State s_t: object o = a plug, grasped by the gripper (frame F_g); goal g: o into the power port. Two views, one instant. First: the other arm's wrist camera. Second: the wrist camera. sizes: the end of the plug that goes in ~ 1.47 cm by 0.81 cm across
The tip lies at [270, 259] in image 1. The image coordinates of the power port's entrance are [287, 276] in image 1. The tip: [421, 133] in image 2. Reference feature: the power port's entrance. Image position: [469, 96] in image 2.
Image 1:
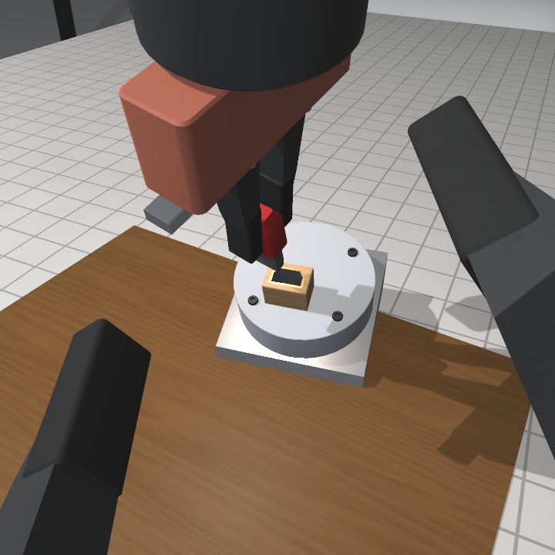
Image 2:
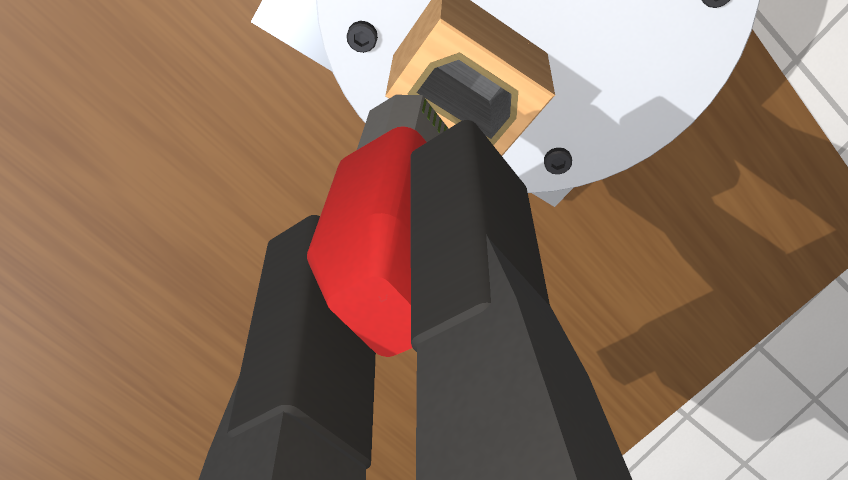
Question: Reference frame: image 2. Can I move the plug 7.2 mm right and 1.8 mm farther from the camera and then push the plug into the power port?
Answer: No. Swing the plug's rear end 3 degrees right, pivoting on its tip. Twist it 20 degrees counterclockwise, as seen from its rear end. Then make that move, and slide it straight in.
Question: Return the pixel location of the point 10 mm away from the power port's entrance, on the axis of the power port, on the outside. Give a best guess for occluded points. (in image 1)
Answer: [286, 265]
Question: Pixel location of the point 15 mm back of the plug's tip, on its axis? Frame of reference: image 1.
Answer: [265, 242]
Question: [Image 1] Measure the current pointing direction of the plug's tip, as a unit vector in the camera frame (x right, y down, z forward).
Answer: [0.12, 0.52, 0.85]
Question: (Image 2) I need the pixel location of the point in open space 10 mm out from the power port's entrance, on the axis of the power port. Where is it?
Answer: [469, 126]
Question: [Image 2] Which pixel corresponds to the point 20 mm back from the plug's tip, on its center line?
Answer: [403, 215]
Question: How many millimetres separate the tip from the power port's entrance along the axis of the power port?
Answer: 15.9 mm
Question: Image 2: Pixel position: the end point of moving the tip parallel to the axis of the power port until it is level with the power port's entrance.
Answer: [426, 84]
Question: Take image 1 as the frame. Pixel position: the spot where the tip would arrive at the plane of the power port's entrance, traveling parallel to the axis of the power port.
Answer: [273, 277]
